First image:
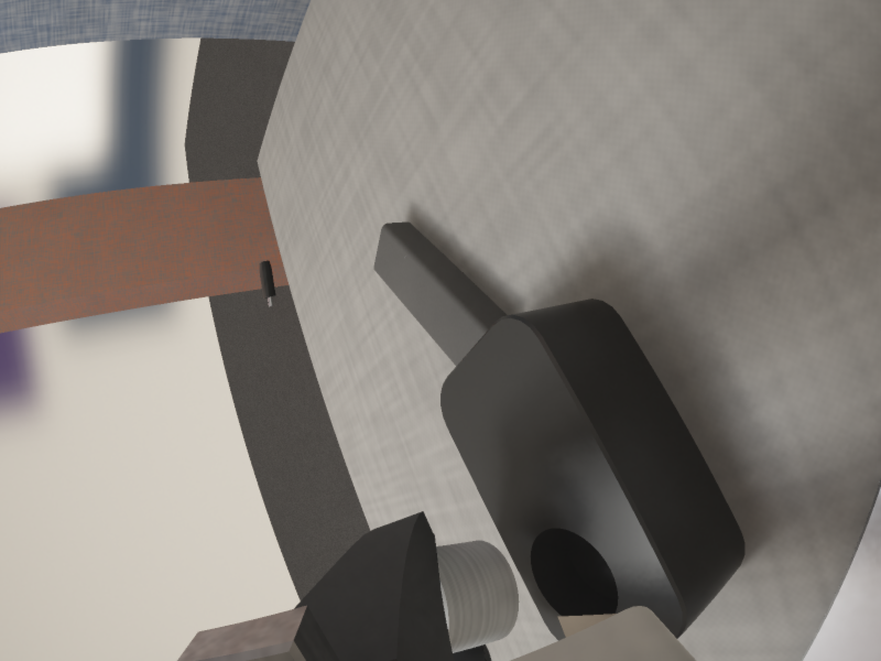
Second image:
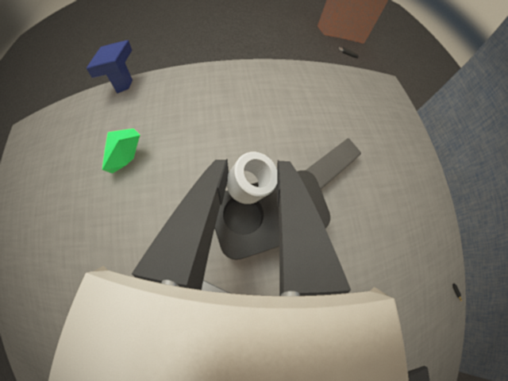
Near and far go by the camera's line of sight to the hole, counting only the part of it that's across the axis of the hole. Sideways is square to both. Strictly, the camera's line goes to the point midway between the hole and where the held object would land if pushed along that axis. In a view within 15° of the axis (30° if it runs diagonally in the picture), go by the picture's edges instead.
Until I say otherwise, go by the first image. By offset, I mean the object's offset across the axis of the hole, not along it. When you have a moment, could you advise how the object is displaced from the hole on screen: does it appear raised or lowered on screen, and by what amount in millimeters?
Raised, 9.6 mm
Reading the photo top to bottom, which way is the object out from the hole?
Toward the top
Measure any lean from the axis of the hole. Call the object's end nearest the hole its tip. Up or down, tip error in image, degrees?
Down 13°
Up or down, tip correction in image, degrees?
Up 13°
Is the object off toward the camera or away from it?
away
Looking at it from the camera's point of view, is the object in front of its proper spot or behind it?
behind
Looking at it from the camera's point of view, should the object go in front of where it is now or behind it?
front
